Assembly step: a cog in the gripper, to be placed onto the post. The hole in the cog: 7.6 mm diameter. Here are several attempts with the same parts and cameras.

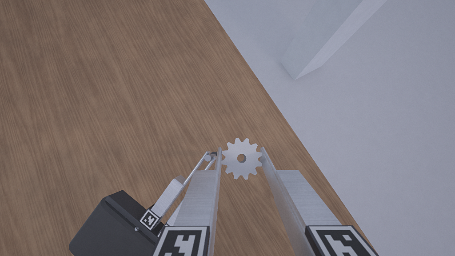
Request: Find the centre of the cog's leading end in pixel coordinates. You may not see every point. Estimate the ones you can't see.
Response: (240, 157)
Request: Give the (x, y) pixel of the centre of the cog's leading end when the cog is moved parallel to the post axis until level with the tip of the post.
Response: (239, 157)
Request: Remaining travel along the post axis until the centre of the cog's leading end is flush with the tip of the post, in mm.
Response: Hard to tell when looking along the axis: about 0 to 14 mm. A look from the side would settle it.

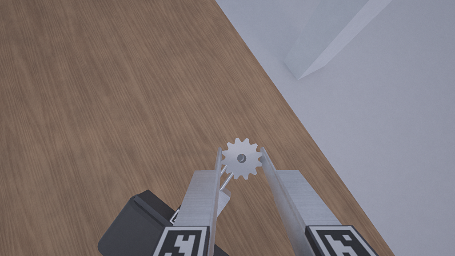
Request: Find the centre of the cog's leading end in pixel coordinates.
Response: (240, 157)
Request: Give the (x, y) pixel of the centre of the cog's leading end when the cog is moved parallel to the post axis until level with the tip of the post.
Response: (239, 157)
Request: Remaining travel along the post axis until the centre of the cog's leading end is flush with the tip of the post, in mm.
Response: Hard to tell when looking along the axis: about 0 to 12 mm. A look from the side would settle it.

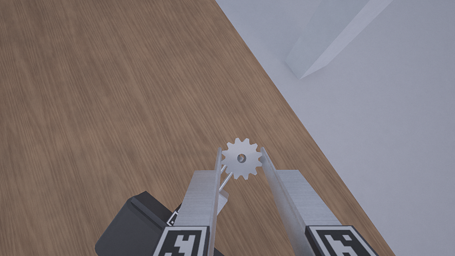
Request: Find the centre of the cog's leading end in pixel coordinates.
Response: (240, 157)
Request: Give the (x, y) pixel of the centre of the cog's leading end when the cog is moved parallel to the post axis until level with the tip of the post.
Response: (239, 157)
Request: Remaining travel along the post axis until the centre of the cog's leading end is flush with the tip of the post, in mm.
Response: Hard to tell when looking along the axis: about 0 to 10 mm. A look from the side would settle it.

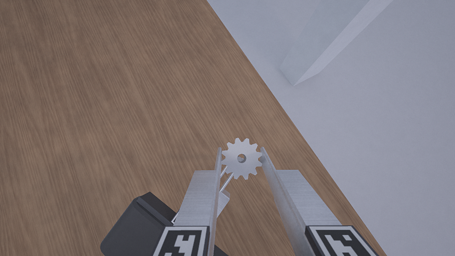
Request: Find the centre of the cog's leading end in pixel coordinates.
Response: (240, 157)
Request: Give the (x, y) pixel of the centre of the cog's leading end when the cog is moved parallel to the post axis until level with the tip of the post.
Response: (238, 157)
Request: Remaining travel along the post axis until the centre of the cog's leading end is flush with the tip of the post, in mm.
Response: Hard to tell when looking along the axis: about 4 to 23 mm. A look from the side would settle it.

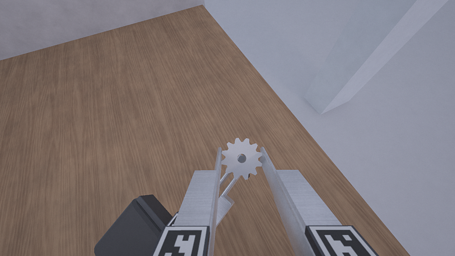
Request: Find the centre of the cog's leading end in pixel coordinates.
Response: (240, 157)
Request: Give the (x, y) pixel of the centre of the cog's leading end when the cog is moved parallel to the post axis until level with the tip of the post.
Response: (240, 158)
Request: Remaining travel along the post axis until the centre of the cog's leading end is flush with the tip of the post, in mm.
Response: Hard to tell when looking along the axis: about 0 to 9 mm. A look from the side would settle it.

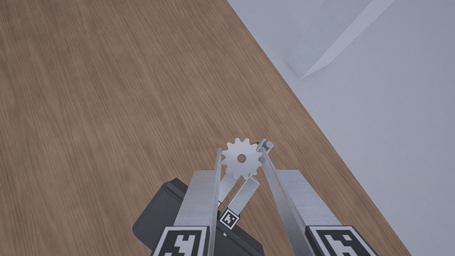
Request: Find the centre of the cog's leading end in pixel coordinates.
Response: (240, 157)
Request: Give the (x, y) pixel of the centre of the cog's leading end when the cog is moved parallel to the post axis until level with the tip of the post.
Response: (239, 156)
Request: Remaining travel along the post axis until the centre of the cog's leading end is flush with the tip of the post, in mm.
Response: Hard to tell when looking along the axis: about 0 to 17 mm. A look from the side would settle it.

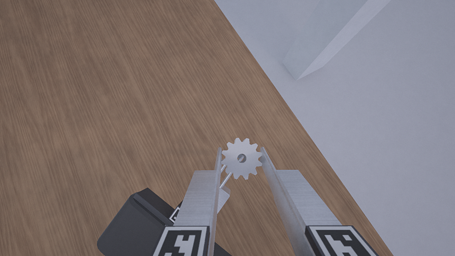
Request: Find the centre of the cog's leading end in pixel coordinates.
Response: (239, 157)
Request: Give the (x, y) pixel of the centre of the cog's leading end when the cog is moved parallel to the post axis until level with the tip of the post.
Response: (239, 157)
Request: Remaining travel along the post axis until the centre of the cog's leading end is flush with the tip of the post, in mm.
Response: Hard to tell when looking along the axis: about 0 to 13 mm. A look from the side would settle it.

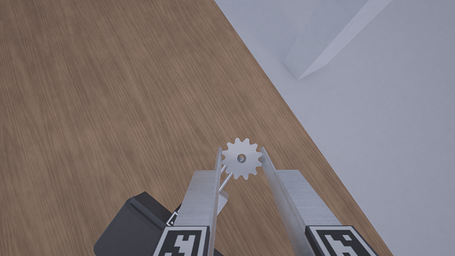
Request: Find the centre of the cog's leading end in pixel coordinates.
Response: (240, 157)
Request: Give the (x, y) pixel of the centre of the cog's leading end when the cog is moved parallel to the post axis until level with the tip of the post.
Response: (239, 157)
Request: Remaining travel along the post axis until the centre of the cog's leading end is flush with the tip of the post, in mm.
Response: Hard to tell when looking along the axis: about 0 to 10 mm. A look from the side would settle it.
